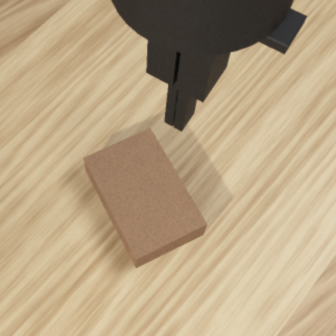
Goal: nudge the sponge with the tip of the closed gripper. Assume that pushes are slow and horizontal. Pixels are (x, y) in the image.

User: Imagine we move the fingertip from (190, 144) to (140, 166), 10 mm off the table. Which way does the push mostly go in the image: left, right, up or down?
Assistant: left

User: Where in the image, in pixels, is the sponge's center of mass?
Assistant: (143, 196)

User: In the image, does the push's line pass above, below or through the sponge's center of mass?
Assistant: Above it

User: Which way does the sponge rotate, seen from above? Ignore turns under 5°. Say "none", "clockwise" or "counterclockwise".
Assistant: counterclockwise
